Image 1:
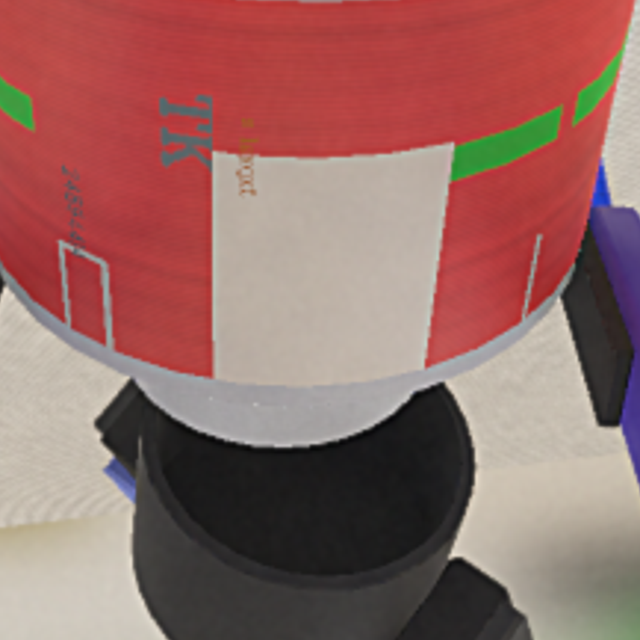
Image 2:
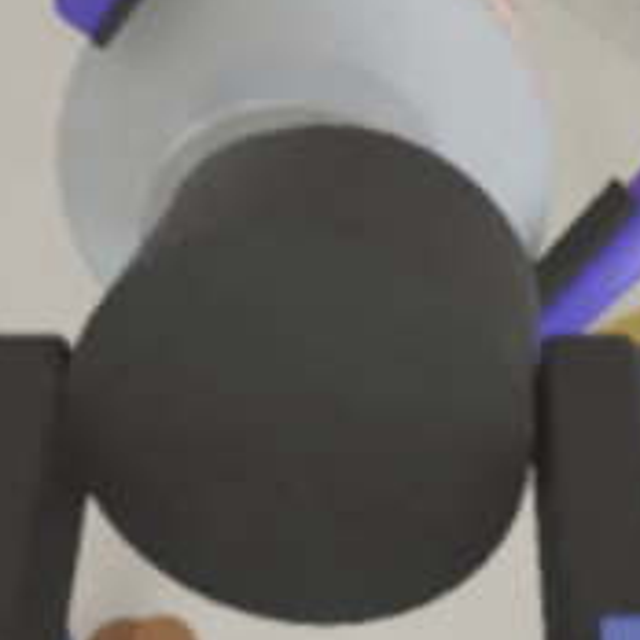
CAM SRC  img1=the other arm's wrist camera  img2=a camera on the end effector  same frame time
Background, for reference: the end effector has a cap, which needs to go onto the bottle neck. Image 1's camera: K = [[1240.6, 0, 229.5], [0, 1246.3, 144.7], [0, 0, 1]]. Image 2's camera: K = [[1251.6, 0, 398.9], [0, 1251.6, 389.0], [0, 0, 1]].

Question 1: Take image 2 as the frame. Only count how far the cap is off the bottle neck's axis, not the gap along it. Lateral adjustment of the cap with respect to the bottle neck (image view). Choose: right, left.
Left

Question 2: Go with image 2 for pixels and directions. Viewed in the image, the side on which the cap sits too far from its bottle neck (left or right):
Right

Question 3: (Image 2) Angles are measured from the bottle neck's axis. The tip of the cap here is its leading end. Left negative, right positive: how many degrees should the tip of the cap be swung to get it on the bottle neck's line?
-7°

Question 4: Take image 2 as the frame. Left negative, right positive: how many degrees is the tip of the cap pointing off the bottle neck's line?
7°

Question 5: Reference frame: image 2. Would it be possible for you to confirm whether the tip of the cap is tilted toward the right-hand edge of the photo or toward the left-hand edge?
It is tilted toward the right-hand edge.
